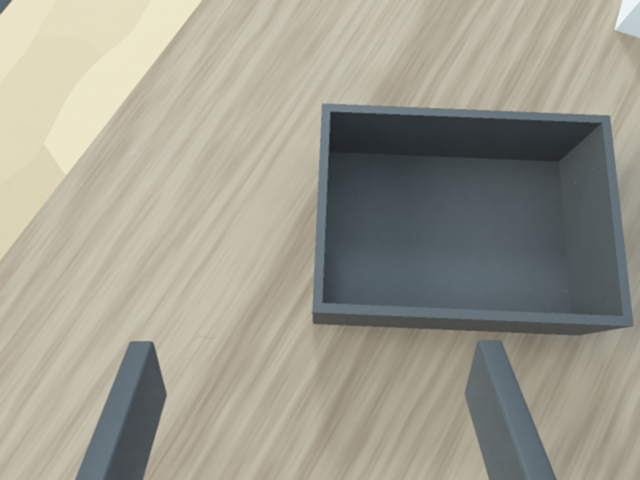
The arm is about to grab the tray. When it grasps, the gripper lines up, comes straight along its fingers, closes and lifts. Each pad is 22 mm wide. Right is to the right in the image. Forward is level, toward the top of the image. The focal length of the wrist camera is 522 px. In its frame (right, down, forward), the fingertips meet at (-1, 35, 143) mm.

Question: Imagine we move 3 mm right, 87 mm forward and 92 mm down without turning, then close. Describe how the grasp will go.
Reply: It's held firmly, and lifts cleanly.

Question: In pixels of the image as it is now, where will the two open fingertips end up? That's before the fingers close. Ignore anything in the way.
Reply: (236, 186) and (409, 186)

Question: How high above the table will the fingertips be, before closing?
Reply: 28 mm
